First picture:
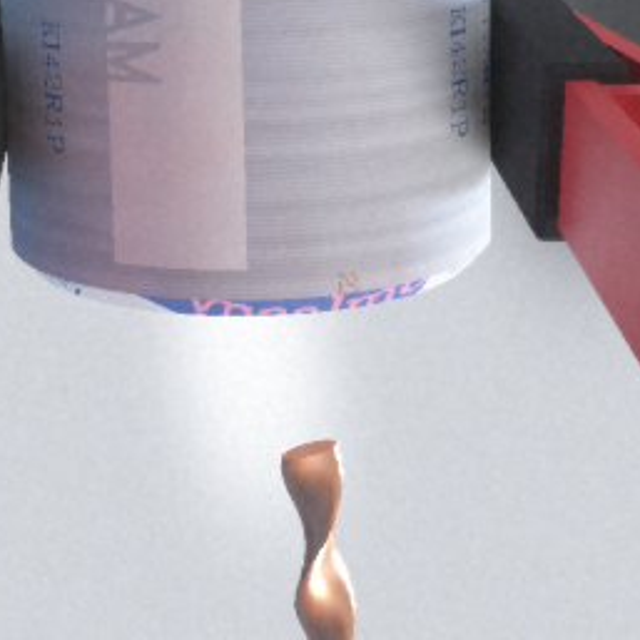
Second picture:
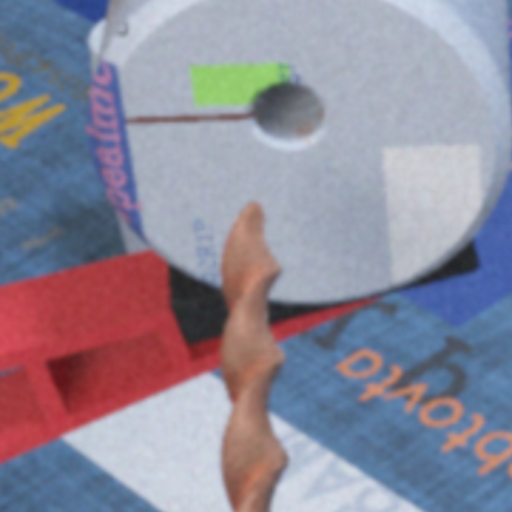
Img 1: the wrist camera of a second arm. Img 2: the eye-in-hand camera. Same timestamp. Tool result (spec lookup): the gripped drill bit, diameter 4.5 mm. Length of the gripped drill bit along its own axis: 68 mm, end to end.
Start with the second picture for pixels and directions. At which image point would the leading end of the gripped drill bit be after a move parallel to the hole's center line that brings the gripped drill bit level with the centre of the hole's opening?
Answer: (262, 115)
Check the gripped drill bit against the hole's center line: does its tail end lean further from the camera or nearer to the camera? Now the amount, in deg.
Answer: nearer, 6 deg
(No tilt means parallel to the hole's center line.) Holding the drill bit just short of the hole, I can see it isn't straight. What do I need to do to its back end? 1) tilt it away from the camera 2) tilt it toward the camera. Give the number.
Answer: 1
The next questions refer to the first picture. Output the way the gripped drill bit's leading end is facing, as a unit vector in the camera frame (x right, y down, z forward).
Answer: [-0.11, -0.97, -0.22]
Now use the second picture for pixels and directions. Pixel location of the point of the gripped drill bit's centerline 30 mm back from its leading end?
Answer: (255, 472)
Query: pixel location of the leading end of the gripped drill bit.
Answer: (250, 226)
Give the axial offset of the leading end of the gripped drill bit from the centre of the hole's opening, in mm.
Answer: 14.6 mm
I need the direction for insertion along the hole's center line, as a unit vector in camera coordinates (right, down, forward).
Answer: [-0.02, -0.64, 0.77]
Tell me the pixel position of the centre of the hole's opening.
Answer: (288, 115)
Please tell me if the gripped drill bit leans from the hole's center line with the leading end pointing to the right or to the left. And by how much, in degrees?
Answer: left, 4 deg
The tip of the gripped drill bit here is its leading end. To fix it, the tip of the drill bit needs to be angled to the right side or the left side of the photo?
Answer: It needs to be angled to the right side.
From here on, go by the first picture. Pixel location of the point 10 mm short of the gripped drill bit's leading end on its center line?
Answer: (321, 571)
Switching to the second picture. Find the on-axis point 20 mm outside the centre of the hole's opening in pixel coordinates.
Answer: (274, 270)
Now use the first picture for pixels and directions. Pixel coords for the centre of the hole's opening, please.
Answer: (296, 248)
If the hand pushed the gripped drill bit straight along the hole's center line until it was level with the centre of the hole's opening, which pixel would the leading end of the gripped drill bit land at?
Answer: (305, 256)
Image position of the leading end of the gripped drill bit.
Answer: (309, 449)
